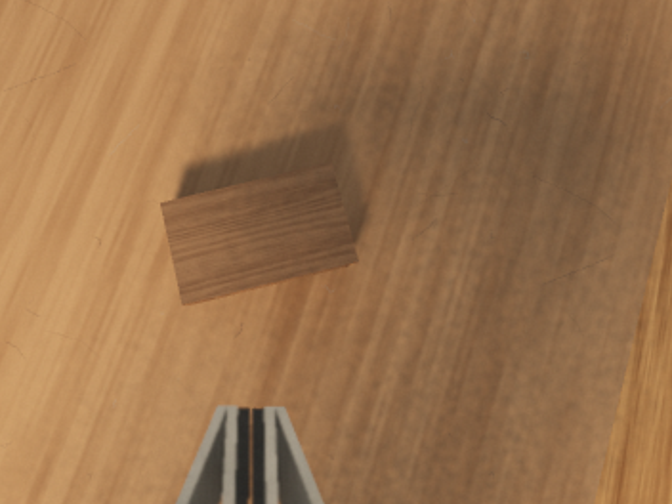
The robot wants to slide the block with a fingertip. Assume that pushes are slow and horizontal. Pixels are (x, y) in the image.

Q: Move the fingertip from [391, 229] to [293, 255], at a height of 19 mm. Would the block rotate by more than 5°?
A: Yes.
